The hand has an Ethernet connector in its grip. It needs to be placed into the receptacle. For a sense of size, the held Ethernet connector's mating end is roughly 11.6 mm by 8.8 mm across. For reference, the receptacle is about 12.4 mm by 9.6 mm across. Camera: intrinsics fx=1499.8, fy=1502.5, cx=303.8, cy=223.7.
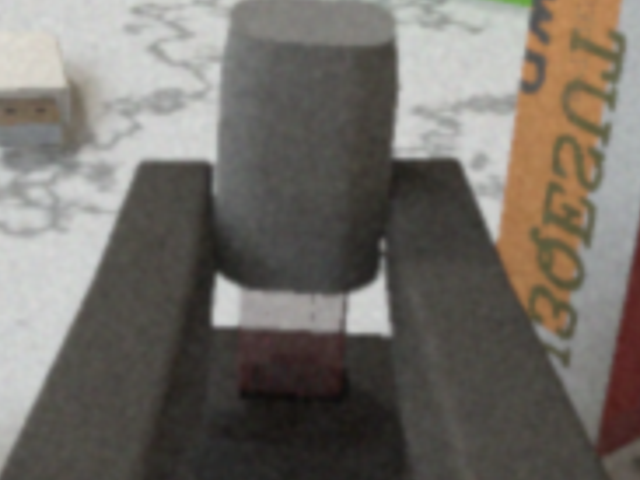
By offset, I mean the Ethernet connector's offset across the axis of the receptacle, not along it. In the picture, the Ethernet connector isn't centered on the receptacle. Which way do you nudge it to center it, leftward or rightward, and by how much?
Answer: Rightward, 0.9 mm
